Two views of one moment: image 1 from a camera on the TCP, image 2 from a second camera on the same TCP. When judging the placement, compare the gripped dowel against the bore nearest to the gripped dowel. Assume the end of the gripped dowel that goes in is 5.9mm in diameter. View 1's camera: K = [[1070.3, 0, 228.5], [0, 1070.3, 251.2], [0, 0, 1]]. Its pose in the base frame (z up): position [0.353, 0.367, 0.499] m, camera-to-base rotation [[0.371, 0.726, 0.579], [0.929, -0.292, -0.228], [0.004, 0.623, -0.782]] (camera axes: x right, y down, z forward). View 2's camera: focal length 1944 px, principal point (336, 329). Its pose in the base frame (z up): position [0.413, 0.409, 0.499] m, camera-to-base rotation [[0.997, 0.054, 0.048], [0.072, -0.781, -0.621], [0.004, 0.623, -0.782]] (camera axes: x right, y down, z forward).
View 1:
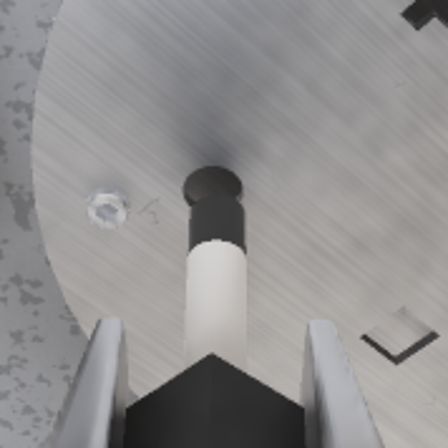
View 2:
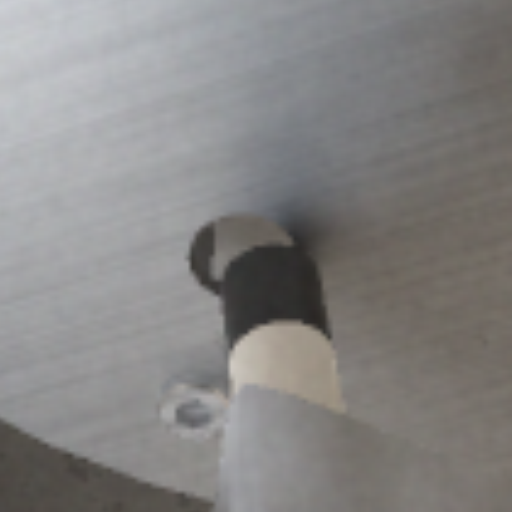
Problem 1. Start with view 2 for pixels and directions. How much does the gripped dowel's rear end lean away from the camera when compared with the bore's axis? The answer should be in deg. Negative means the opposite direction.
3.3
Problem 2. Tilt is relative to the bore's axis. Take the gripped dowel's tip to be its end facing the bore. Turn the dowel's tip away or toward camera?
away
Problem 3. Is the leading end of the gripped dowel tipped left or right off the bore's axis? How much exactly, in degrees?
Left, 7.0°
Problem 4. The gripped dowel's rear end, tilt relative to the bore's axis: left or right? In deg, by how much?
Right, 7.0°
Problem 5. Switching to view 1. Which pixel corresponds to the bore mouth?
(212, 191)
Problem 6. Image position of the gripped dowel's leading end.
(217, 210)
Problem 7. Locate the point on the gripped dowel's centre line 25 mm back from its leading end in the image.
(214, 406)
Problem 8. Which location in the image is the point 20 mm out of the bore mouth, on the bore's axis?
(211, 318)
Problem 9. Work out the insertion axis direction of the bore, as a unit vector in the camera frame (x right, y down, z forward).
[0.00, -0.62, 0.78]
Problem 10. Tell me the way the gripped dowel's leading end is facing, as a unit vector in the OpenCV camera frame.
[0.00, -0.72, 0.69]
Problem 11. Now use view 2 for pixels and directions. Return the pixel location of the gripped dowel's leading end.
(269, 275)
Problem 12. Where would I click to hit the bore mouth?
(242, 258)
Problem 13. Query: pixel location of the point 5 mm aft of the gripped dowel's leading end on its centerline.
(277, 333)
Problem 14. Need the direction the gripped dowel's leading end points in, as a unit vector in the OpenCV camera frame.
[-0.12, -0.67, 0.73]
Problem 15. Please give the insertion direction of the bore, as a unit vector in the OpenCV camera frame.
[0.00, -0.62, 0.78]
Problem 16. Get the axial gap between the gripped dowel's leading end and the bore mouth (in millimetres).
1.4 mm
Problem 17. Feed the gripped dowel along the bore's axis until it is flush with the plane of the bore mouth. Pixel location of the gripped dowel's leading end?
(269, 261)
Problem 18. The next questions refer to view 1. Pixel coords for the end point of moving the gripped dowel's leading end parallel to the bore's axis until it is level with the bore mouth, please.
(217, 202)
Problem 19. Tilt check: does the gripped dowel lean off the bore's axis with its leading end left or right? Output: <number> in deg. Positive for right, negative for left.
0.3
